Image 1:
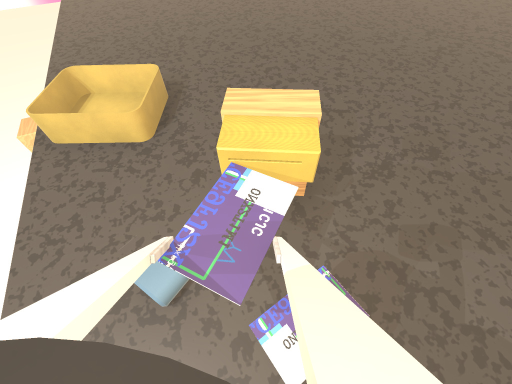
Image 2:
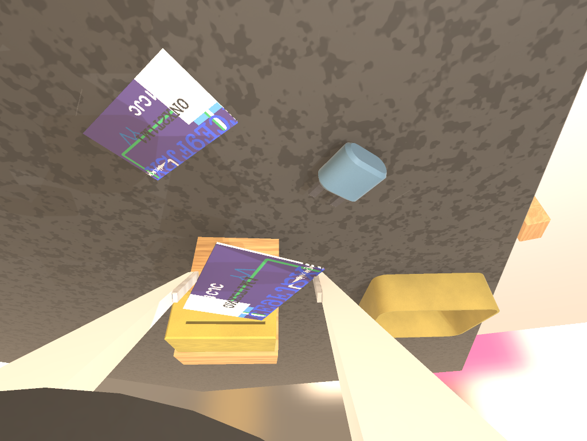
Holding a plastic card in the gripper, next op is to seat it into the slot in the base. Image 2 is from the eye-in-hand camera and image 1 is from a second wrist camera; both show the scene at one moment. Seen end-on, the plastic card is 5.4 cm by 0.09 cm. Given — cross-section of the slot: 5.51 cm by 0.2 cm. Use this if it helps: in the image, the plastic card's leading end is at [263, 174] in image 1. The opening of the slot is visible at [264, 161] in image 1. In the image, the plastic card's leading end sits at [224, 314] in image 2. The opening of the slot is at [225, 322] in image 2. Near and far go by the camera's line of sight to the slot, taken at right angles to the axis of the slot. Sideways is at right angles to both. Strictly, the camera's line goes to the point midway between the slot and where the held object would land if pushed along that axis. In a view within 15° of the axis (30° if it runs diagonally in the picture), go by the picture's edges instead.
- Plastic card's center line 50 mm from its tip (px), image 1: [229, 229]
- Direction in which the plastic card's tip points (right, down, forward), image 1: [0.44, -0.73, 0.52]
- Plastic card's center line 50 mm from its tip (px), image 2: [248, 286]
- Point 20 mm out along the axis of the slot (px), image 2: [222, 312]
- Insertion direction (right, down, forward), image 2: [-0.08, 0.59, 0.80]
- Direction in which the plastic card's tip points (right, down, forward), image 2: [-0.44, 0.54, 0.71]
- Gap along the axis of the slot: 12 mm
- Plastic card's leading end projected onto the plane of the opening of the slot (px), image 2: [226, 319]
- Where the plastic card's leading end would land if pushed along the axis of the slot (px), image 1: [264, 162]
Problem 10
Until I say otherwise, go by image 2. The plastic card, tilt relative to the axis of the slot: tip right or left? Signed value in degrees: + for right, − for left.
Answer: -19.6
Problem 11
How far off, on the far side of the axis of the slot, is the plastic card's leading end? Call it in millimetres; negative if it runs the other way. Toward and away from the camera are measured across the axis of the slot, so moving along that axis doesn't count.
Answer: 2
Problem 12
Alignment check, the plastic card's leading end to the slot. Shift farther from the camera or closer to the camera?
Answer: Closer
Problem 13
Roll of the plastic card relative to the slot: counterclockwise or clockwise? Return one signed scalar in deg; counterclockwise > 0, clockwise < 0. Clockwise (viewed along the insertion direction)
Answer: -1.3
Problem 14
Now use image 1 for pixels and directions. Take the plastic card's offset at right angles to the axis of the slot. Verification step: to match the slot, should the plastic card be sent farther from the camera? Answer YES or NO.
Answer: NO
